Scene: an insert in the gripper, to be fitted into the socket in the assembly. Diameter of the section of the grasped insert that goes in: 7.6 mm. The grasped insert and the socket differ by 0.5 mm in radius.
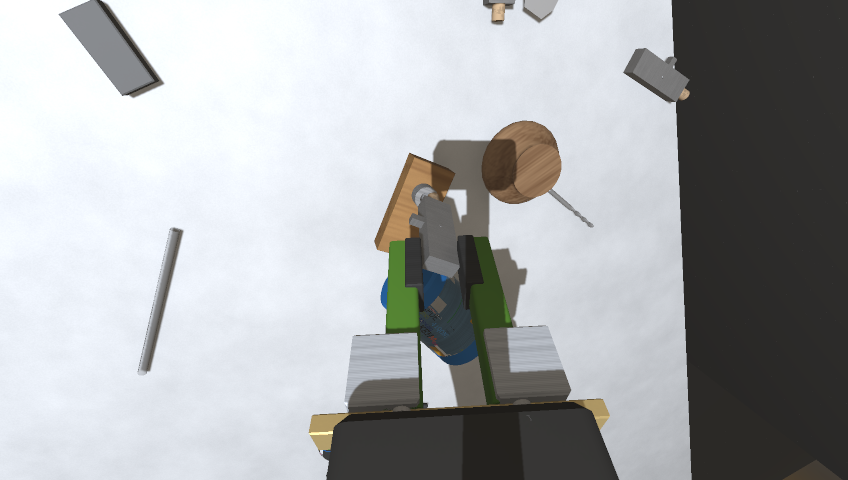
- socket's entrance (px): (426, 199)
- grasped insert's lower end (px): (433, 197)
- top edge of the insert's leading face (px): (433, 192)
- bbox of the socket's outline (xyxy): [420, 192, 433, 205]
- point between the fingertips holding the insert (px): (439, 250)
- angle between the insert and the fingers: 0 degrees
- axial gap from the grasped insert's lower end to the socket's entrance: 15.8 mm
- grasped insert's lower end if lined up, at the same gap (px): (433, 207)
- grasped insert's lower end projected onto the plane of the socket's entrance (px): (426, 190)
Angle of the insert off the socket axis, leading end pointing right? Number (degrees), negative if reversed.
12
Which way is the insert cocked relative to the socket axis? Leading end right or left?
right
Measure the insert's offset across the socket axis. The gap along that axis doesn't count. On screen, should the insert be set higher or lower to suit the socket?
lower
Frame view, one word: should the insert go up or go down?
down
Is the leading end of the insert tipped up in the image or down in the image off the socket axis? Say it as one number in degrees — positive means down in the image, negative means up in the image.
-16
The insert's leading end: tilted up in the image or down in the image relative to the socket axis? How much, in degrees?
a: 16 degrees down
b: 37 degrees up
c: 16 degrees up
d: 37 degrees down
c
